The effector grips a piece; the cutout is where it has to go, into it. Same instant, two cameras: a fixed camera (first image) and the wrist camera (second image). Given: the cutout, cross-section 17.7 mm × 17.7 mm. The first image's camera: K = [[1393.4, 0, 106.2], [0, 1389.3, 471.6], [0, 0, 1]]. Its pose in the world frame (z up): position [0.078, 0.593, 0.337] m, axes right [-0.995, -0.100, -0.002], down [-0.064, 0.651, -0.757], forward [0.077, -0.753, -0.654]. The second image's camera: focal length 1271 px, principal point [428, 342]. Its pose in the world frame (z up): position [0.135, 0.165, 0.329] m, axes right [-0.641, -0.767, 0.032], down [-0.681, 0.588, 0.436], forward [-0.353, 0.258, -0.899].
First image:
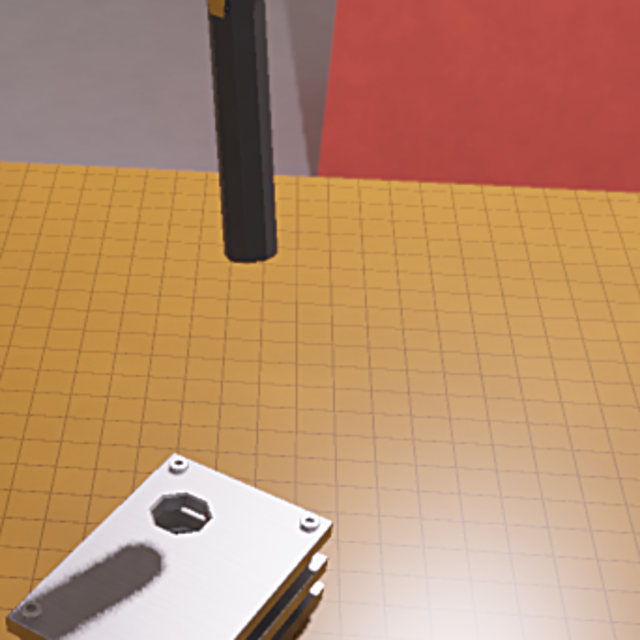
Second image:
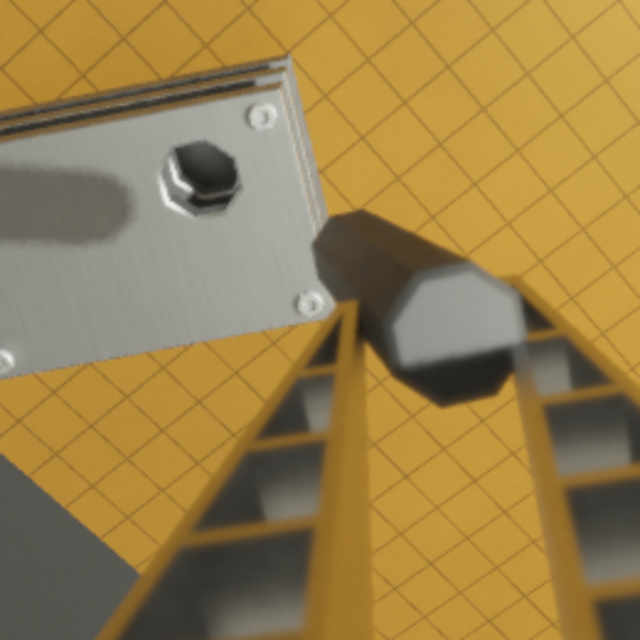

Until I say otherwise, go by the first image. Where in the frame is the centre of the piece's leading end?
[251, 257]

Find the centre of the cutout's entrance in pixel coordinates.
[180, 513]

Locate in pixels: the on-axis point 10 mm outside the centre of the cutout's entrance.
[181, 489]

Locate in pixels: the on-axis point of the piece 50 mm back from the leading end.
[241, 90]

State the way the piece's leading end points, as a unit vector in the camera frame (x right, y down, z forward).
[0.10, 0.91, 0.40]

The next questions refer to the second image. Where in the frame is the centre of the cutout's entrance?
[200, 180]

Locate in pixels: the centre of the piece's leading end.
[354, 252]

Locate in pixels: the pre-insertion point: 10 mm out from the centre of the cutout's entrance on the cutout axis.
[194, 194]

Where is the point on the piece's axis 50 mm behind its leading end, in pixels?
[392, 283]

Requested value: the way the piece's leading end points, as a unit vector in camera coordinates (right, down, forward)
[-0.17, -0.16, 0.97]

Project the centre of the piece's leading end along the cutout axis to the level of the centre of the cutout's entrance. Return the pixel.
[360, 136]

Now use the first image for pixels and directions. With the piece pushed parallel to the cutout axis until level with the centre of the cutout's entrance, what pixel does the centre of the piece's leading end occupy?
[236, 444]

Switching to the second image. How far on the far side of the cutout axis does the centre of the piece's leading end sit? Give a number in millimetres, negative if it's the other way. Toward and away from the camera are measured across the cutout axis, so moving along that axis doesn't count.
-21

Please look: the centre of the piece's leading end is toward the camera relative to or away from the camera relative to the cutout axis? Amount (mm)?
Toward, 21 mm

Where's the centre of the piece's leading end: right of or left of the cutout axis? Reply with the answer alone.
Right

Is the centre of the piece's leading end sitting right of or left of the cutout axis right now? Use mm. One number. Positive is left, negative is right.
-35

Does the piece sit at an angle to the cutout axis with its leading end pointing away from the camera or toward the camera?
Away

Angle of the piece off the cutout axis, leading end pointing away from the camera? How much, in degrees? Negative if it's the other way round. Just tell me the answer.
18

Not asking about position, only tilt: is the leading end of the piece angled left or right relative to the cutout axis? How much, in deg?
Left, 3°

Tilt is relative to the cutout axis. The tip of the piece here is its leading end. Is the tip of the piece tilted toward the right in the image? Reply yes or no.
no

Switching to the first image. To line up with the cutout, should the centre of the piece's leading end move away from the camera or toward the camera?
Toward

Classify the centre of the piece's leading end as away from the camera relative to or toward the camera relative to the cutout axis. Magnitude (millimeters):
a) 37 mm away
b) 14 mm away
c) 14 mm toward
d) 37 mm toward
a

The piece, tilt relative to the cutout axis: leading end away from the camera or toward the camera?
Toward
